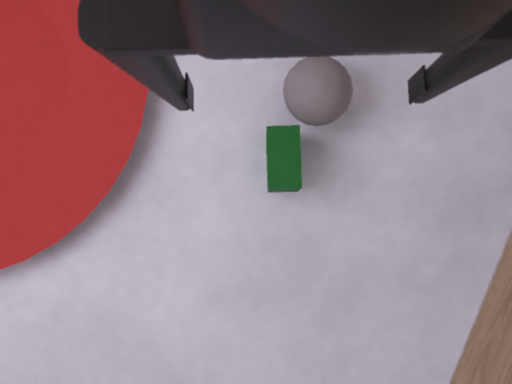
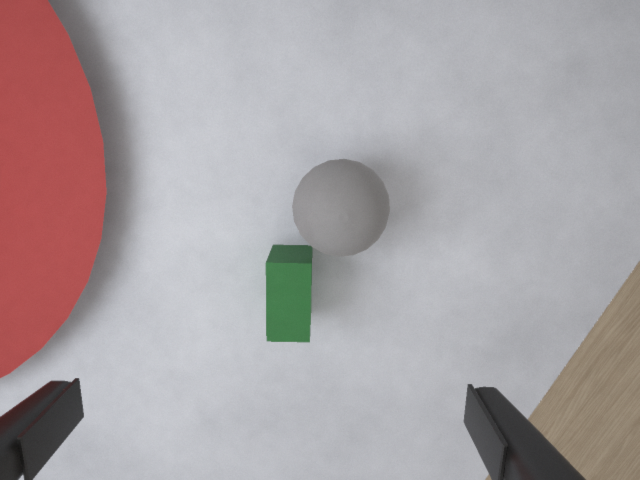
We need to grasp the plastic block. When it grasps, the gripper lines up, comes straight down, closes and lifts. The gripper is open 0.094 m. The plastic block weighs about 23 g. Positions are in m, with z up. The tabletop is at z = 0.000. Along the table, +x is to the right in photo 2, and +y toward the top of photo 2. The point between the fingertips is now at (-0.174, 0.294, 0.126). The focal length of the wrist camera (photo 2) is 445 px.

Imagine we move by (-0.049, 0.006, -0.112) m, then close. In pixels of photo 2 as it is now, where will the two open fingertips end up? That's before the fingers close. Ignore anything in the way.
(98, 252) and (292, 255)

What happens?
A finger hits the plastic block on the way in.

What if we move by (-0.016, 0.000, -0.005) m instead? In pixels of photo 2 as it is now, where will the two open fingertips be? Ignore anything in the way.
(32, 385) and (398, 390)

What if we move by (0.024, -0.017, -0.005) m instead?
(191, 440) and (543, 445)

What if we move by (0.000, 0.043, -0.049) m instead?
(142, 193) and (428, 197)

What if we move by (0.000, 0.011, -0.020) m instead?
(113, 321) and (446, 327)

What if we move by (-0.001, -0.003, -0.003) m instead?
(83, 401) and (455, 407)

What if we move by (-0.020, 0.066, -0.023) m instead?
(17, 118) and (381, 125)
